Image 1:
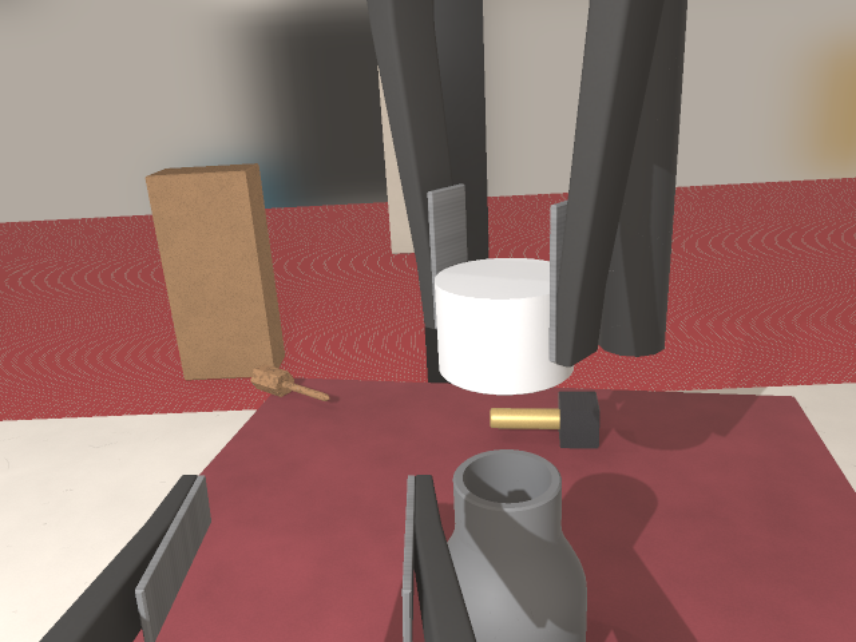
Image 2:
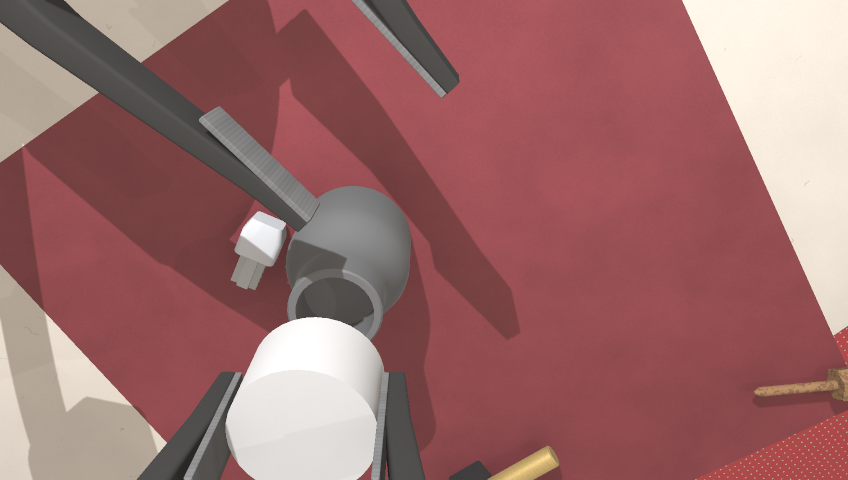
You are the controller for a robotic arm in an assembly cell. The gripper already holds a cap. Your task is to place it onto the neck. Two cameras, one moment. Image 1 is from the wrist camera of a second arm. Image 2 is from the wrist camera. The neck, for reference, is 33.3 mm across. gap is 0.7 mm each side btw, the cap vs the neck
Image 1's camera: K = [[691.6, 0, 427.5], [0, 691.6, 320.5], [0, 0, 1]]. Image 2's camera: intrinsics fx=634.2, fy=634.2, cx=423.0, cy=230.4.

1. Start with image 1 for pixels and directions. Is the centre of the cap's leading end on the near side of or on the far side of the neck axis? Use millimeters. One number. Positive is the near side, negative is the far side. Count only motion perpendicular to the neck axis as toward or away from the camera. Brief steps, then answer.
Image 1: leading end at [505, 365], neck at [506, 476]
Image 2: leading end at [318, 375], neck at [334, 313]
Let g be the gap along the axis, d the offset away from image 1's camera, and s the offset to the right in image 1
s ≈ 0.2 mm
In image 1 it looks 31.4 mm out along the axis: 0.84 g + 0.55 d = 31.4
In image 2 it looks 0.3 mm across the axis (right is positive): 0.81 d - 0.59 s = 0.3
Solving: g = 37.0 mm, d = 0.5 mm
Final answer: -0.5
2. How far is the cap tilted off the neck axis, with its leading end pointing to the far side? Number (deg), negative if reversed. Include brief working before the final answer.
If it were straight, the cap would be seen about 66° from end-on
It's seen about 66° from end-on
Its rear end leans 66 - 66 = 0°
Final answer: 0
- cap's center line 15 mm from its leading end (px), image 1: [505, 316]
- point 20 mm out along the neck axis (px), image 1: [505, 419]
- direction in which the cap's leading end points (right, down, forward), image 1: [0.05, 0.94, 0.35]
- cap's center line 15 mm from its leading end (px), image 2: [310, 406]
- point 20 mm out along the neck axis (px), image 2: [326, 343]
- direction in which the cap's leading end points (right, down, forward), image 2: [0.00, -0.35, 0.94]
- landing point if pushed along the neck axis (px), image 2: [335, 314]
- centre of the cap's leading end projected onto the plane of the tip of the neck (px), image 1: [507, 475]
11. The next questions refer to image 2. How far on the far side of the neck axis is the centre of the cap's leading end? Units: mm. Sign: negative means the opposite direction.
+0.5
